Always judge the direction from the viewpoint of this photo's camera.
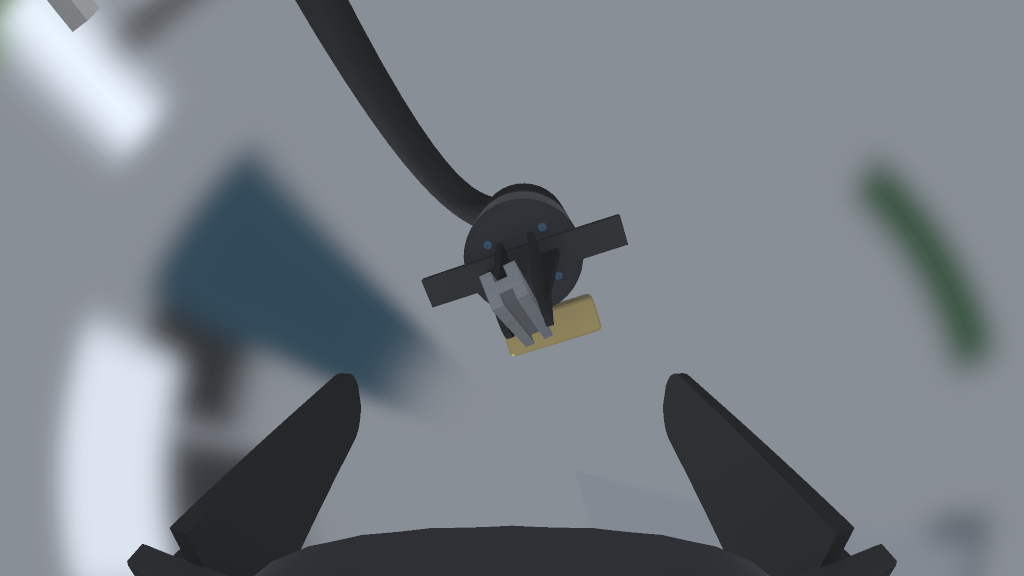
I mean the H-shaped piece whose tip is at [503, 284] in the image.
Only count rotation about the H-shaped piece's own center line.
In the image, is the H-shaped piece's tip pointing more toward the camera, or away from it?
Toward
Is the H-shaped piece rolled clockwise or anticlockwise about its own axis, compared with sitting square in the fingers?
Anticlockwise
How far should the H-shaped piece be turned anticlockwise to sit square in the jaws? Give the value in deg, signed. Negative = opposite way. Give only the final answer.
-8
